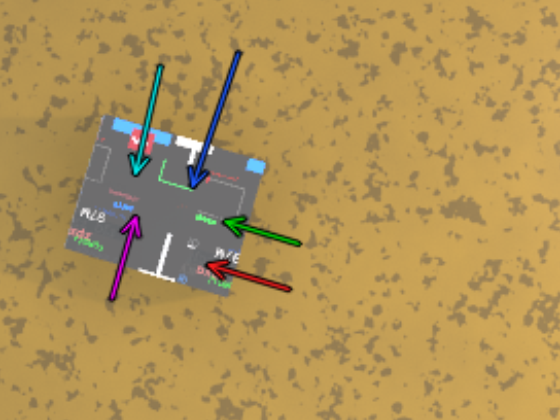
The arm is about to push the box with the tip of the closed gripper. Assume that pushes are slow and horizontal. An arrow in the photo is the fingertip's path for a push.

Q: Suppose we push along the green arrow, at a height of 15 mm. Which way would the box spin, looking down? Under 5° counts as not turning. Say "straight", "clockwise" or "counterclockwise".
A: straight

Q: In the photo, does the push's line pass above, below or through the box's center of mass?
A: Through it

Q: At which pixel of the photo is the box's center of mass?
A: (163, 204)

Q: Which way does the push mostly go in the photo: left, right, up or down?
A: left
